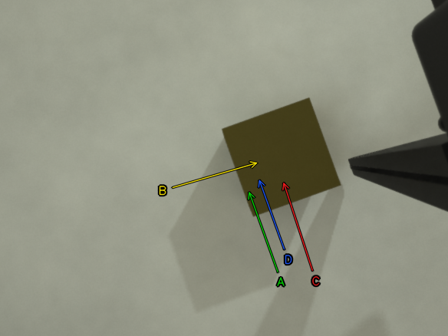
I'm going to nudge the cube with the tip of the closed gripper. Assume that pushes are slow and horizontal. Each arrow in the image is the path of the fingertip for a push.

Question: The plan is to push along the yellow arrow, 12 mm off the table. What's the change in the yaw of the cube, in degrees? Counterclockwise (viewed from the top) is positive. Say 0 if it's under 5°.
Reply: 0
